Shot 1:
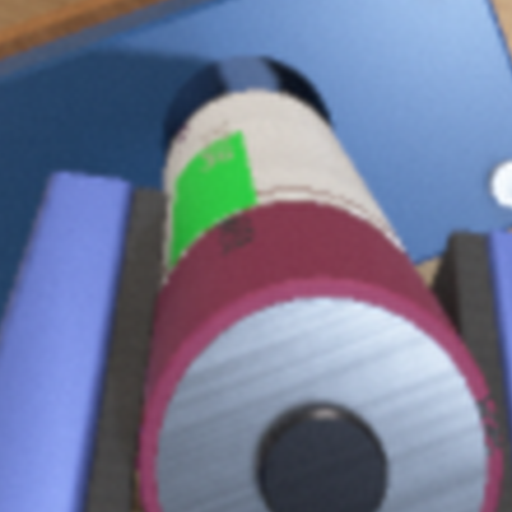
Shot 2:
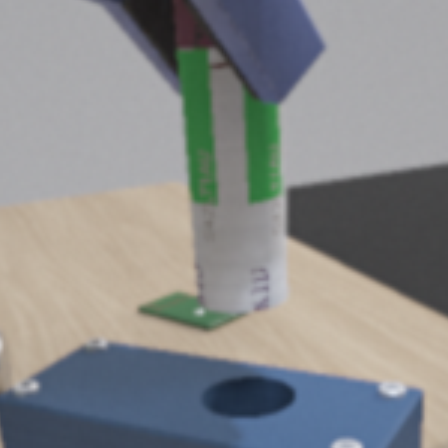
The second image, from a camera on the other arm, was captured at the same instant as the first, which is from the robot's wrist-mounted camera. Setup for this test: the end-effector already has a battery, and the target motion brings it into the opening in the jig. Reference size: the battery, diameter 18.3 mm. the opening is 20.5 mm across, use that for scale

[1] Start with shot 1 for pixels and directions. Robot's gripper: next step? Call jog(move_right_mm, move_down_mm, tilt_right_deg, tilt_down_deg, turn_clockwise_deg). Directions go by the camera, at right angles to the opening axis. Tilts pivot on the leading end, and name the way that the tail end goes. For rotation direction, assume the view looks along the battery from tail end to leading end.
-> jog(0.3, 0.1, 0, 0, 0)
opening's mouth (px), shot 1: [248, 141]
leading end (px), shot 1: [255, 181]
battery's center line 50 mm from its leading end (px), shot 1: [297, 358]
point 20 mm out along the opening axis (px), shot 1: [257, 179]
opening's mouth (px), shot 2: [248, 396]
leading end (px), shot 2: [242, 298]
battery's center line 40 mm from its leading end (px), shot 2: [231, 89]
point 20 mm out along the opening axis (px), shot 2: [243, 307]
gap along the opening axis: 21.8 mm
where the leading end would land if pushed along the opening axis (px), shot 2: [247, 395]
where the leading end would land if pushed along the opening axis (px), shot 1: [245, 140]
